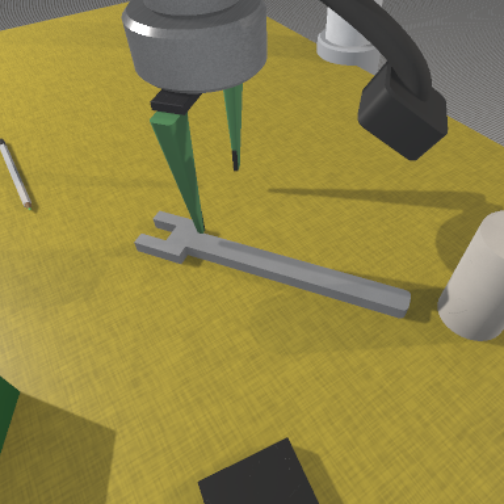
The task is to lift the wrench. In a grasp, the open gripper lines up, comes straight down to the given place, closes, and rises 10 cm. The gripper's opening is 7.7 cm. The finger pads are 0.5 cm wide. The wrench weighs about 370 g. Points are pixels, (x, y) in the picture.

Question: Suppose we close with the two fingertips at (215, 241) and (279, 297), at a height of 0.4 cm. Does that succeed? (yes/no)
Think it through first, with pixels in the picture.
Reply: Way in: a finger hits the wrench at (212, 236).
Answer: no
